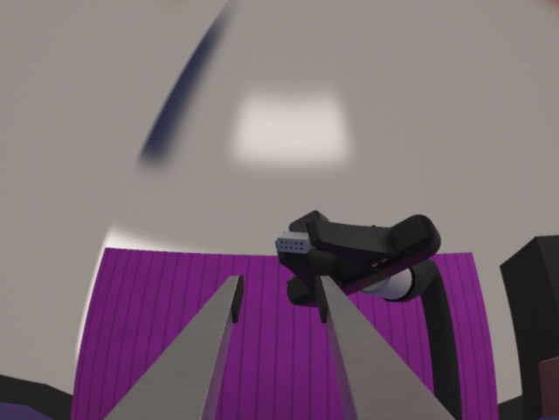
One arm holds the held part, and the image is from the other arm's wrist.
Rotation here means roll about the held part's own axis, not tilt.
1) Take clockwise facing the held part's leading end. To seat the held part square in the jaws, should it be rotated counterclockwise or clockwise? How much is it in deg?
Counterclockwise, 31.5°
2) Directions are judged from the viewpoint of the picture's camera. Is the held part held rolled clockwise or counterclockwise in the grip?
Clockwise
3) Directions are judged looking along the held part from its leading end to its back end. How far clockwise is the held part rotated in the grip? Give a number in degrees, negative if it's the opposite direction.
31.5
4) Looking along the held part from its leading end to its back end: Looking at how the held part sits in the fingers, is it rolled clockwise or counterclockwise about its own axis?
Clockwise
